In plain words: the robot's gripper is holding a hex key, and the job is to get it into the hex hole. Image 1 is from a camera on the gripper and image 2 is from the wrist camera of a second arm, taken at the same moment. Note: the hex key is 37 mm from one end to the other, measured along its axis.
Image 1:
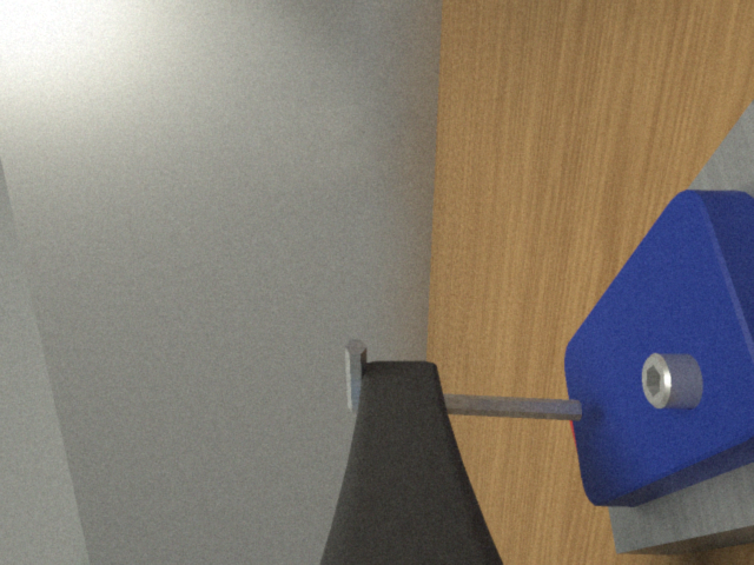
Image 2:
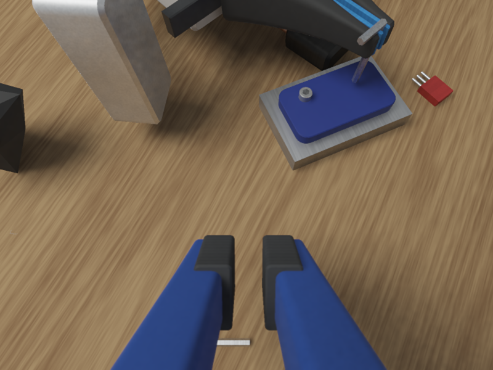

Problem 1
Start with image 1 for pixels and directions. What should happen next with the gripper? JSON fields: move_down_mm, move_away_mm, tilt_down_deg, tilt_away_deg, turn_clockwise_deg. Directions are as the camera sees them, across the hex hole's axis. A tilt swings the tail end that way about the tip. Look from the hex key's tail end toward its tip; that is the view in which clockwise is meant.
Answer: {"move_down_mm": -4.1, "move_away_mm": -24.2, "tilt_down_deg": 2, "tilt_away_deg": -1, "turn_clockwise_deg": 20}
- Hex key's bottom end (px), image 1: [580, 410]
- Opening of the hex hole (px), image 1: [653, 380]
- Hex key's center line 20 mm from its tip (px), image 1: [452, 404]
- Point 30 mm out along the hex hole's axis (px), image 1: [392, 375]
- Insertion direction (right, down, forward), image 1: [1.00, 0.02, -0.02]
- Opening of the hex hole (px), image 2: [306, 91]
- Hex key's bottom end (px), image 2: [354, 80]
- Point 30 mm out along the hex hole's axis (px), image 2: [316, 45]
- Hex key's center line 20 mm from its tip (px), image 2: [368, 51]
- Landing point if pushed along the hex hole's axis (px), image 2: [354, 81]
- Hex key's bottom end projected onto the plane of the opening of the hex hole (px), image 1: [581, 410]
